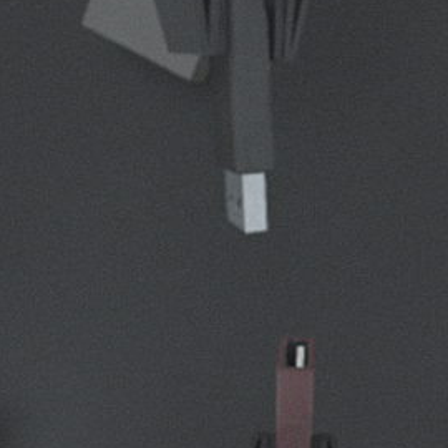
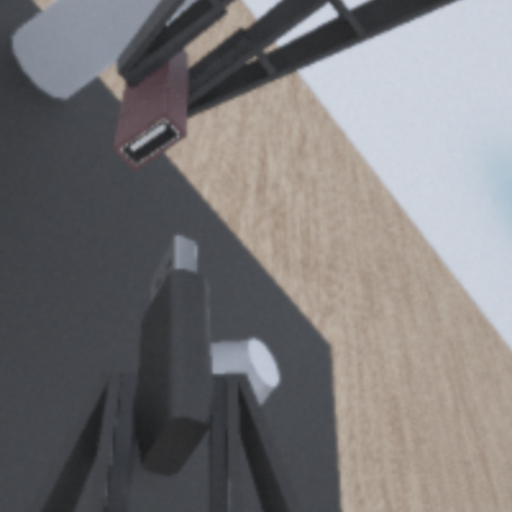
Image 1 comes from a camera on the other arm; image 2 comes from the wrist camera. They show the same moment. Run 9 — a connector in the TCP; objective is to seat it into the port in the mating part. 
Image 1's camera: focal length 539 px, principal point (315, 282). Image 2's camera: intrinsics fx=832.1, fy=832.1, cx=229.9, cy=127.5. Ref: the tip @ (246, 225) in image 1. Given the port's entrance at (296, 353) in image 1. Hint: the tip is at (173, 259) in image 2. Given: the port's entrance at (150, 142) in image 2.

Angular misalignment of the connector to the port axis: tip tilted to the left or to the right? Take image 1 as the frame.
right
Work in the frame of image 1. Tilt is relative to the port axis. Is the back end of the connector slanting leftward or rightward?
It slants leftward.
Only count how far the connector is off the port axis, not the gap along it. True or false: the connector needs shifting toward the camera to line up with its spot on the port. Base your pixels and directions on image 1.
True
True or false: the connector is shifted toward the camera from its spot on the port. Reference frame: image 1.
False
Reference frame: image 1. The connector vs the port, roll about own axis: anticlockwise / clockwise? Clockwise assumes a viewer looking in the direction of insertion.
anticlockwise
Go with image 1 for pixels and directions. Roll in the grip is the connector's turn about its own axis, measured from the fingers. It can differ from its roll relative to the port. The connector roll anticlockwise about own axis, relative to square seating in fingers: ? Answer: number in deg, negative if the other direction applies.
-24
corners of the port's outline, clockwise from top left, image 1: (287, 340), (307, 341), (306, 367), (284, 366)
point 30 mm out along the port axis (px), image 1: (299, 227)
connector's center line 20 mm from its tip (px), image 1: (241, 127)
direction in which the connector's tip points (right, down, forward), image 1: [0.01, 0.93, 0.36]
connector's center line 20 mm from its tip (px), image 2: (174, 332)
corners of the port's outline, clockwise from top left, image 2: (121, 149), (164, 119), (178, 134), (135, 164)
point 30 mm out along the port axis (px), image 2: (142, 220)
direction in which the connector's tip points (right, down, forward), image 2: [-0.06, -0.52, 0.85]
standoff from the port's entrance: 29.7 mm
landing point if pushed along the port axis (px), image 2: (177, 178)
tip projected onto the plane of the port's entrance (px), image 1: (248, 348)
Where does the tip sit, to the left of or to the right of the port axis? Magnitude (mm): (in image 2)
6.7 mm right
